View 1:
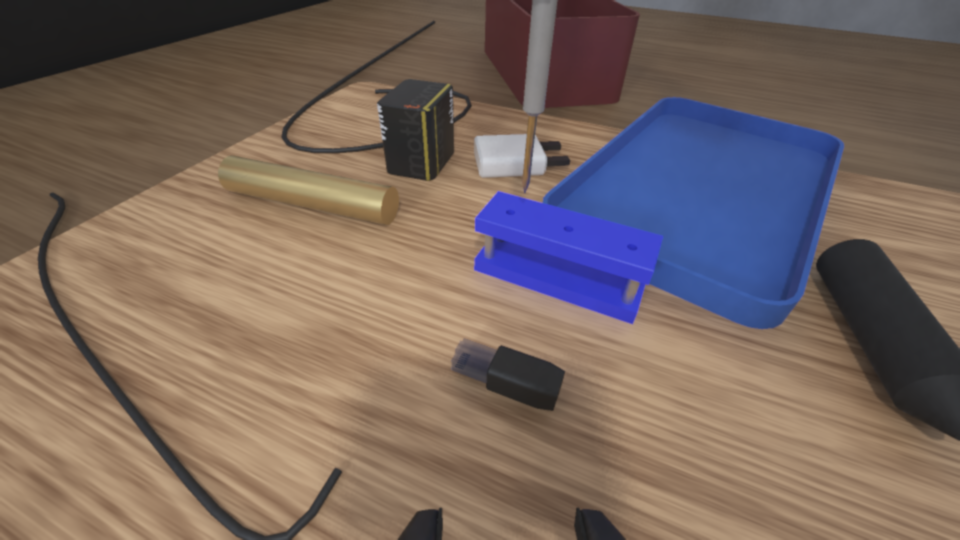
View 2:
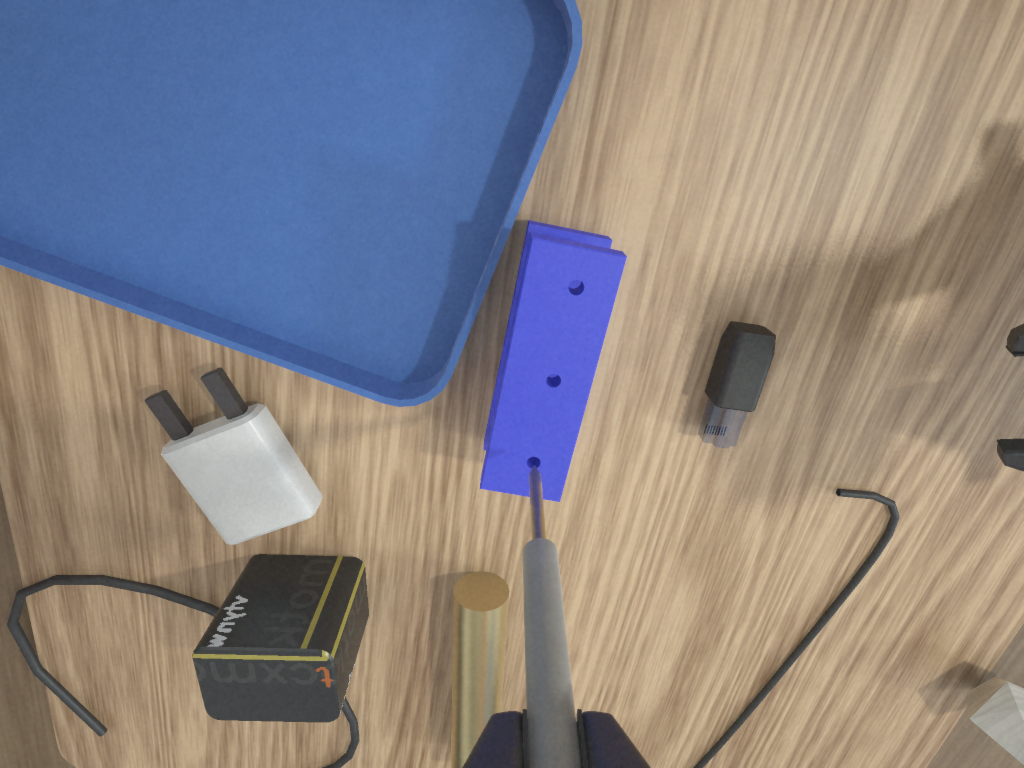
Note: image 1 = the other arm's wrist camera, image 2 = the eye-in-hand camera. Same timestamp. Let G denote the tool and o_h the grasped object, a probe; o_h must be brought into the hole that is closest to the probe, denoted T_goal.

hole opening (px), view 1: [510, 212]
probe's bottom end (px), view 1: [524, 193]
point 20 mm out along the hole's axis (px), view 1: [513, 173]
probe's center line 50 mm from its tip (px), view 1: [537, 74]
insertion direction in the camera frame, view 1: [-0.02, 0.74, 0.67]
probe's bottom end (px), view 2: [534, 466]
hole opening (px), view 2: [533, 462]
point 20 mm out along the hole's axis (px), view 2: [536, 500]
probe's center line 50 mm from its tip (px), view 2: [542, 593]
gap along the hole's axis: 11 mm
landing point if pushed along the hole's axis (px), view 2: [533, 446]
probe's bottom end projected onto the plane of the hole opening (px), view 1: [522, 214]
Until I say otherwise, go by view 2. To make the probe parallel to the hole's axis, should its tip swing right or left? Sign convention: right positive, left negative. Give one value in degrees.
0
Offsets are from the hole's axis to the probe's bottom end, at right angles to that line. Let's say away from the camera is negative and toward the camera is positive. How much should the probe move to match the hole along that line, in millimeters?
-6 mm
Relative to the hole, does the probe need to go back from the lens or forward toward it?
Back from the lens, 6 mm.
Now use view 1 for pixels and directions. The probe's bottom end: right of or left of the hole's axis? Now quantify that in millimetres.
right, 6 mm
